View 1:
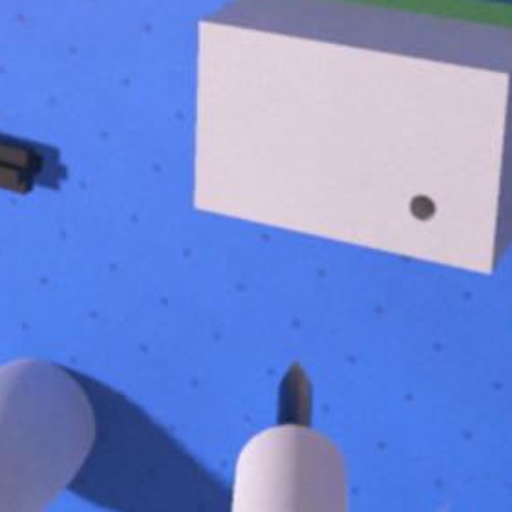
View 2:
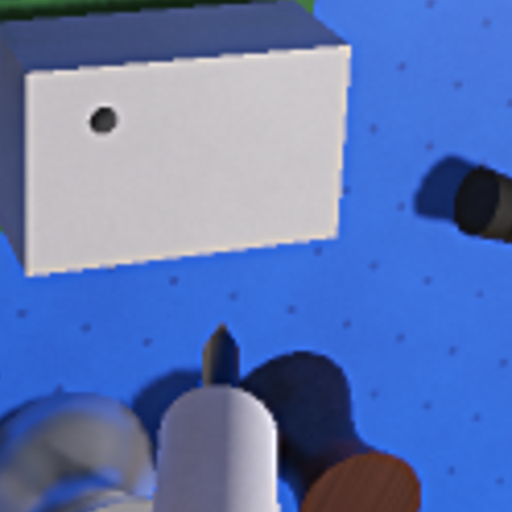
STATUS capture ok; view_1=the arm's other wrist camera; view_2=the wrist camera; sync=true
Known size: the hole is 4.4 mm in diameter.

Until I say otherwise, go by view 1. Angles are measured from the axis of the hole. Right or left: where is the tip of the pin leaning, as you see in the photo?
left
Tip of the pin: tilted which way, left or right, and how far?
21° to the left
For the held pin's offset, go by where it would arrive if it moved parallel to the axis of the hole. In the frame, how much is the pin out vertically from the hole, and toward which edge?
2 mm, toward the top edge
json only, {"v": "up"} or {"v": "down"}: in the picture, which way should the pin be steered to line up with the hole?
{"v": "down"}
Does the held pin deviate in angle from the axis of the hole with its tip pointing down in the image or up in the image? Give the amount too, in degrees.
Up, 1 deg
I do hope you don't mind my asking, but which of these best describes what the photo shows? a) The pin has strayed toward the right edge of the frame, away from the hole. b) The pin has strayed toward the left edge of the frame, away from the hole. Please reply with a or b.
a
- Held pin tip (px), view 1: [296, 361]
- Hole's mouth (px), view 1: [422, 208]
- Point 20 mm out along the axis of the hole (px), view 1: [378, 259]
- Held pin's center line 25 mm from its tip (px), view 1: [291, 485]
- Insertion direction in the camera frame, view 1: [0.42, -0.26, 0.87]
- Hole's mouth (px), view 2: [103, 120]
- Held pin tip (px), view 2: [222, 324]
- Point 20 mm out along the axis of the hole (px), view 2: [146, 177]
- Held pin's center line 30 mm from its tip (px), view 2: [216, 478]
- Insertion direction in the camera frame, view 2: [-0.32, -0.31, 0.90]
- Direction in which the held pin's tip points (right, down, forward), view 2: [0.05, -0.30, 0.95]
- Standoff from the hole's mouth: 55 mm
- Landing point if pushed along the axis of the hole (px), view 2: [89, 137]
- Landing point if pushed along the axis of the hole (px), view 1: [437, 196]
